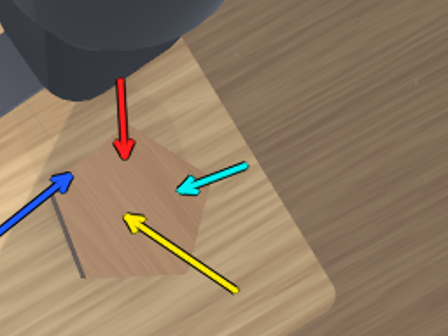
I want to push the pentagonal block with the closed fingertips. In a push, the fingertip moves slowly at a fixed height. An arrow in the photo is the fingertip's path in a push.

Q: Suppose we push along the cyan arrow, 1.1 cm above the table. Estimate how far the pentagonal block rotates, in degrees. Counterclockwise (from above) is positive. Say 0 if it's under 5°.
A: 0
